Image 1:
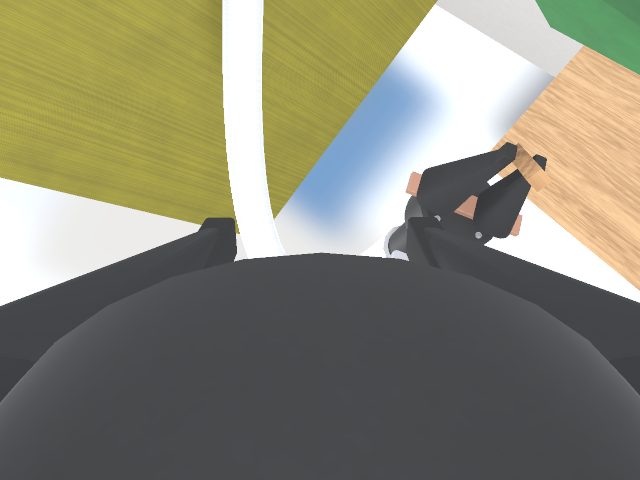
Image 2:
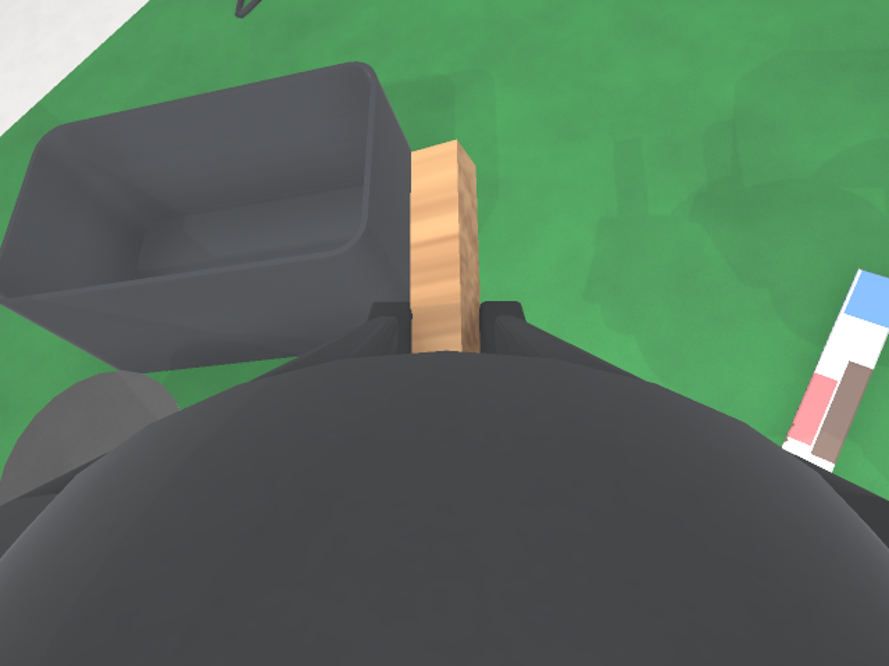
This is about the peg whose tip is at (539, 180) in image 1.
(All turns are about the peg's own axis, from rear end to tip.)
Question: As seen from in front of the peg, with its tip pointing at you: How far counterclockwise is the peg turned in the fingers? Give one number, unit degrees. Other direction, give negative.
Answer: -24
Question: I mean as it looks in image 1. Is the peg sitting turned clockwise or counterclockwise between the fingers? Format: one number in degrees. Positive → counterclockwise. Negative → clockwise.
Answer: -24
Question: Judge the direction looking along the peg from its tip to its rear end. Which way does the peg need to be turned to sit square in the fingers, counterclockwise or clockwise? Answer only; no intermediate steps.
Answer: Counterclockwise
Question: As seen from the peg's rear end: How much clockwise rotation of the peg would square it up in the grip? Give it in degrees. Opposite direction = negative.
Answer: 24
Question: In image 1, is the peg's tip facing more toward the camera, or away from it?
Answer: Toward
